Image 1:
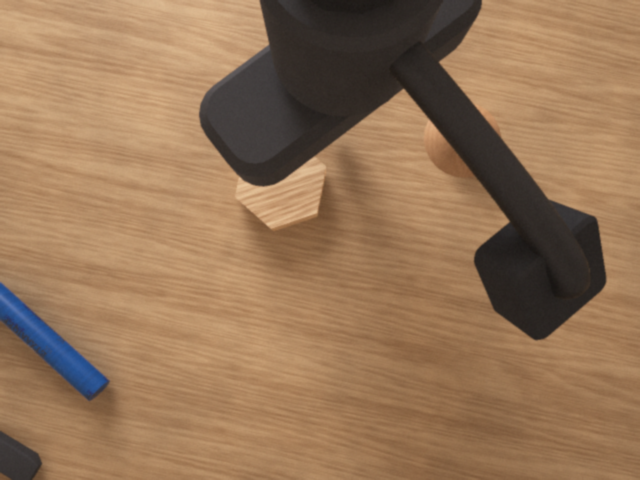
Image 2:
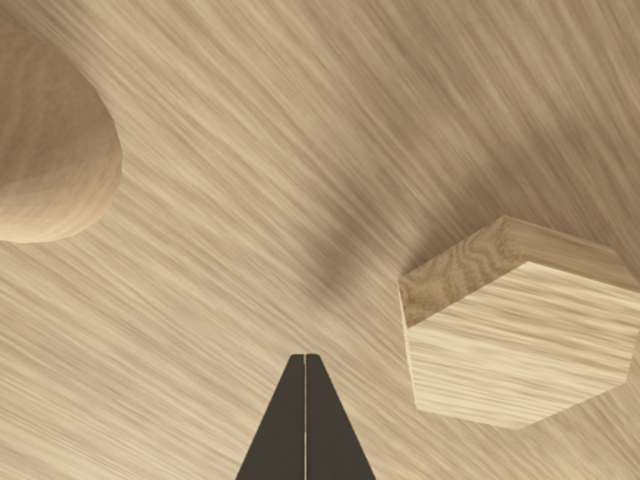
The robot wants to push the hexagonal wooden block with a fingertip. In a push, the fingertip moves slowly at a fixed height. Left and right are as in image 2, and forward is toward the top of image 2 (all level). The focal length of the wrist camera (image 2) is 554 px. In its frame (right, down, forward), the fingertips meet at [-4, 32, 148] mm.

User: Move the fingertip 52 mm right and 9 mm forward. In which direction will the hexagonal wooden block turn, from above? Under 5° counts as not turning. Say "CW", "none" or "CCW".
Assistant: none
